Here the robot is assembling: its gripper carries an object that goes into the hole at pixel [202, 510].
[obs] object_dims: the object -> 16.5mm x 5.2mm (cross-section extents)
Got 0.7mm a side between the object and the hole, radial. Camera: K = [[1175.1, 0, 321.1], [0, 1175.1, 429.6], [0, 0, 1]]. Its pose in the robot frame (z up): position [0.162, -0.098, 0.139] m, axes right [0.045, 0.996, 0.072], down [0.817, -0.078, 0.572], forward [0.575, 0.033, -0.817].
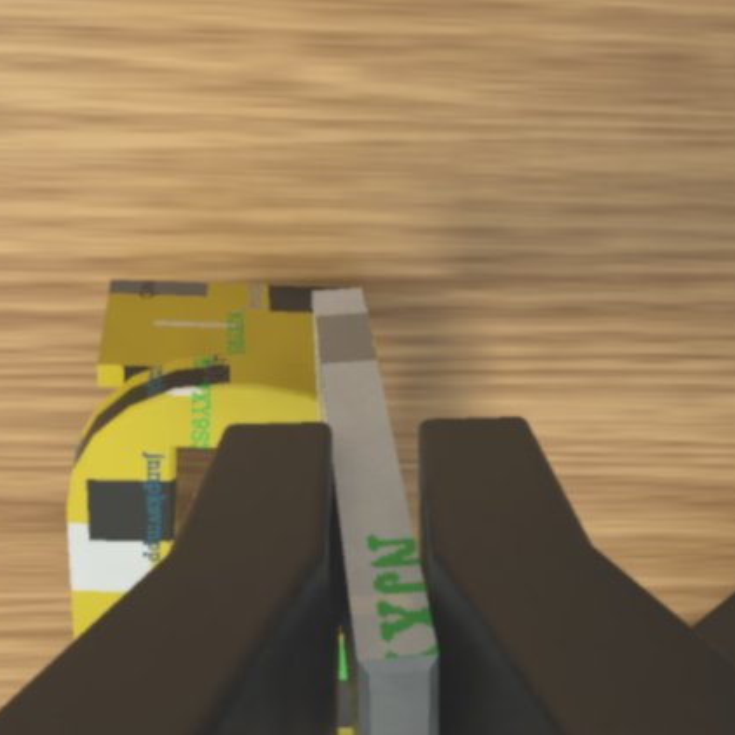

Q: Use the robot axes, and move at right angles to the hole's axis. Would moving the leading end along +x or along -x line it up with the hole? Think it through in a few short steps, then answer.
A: Move right ≈ -16.5 mm, along [0.02, 1.00, 0.00]
Move farther from the camera ≈ 22.8 mm, along [1.00, -0.02, 0.00]
x: -16.5 × 0.02 + 22.8 × 1.0 = 22.5 mm
=> +x
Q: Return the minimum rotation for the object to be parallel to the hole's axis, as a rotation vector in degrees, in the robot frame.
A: [-1, 4, 0]
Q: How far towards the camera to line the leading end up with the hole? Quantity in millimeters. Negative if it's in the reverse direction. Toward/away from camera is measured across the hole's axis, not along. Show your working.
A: Leading end at [339, 357], hole at [202, 510]
Gap along the axis ≈ 3.5 mm
Pushed straight in, it lands at [336, 340]
Its miss has a component of 162.0 px closer to the camera
Scale that way ≈ 7.11 px/mm
Offset = 162.0 / 7.11 = 22.8 mm
=> -22.8
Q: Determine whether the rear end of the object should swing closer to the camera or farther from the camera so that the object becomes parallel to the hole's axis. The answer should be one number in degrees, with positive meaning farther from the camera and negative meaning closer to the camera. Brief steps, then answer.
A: If it were straight, the object would be seen about 32° from end-on
It's seen about 28° from end-on
Its rear end leans 32 - 28 = 4° closer to the camera, so its leading end points farther from the camera
=> 4
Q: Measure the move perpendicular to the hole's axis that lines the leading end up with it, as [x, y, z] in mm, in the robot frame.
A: [22.4, -17.1, 0.0]
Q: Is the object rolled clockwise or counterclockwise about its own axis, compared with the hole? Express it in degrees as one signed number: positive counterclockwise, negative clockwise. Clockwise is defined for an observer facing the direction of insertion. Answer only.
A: 7
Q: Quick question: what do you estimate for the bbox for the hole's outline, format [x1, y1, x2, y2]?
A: [174, 450, 232, 567]
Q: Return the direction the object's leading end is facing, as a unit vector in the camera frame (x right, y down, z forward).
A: [-0.06, -0.52, 0.85]
